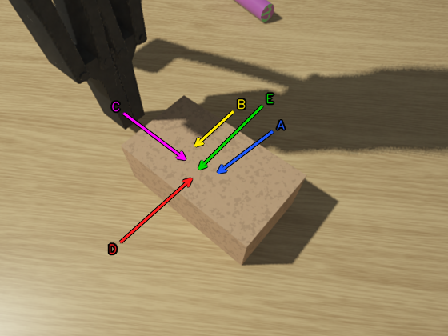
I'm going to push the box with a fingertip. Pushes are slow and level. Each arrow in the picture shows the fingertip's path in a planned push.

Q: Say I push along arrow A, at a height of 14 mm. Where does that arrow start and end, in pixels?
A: From [271, 131] to [218, 172]

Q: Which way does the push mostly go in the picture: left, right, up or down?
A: left

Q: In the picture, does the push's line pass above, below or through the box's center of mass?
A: Through it

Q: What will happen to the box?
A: It slides along with almost no turn.
